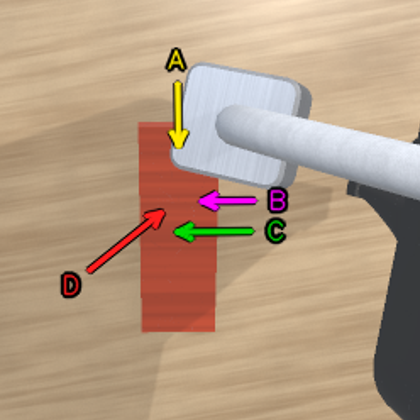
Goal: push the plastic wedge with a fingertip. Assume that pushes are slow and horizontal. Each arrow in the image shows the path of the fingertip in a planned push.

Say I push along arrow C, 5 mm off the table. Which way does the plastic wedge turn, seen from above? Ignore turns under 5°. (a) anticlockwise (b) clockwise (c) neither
b
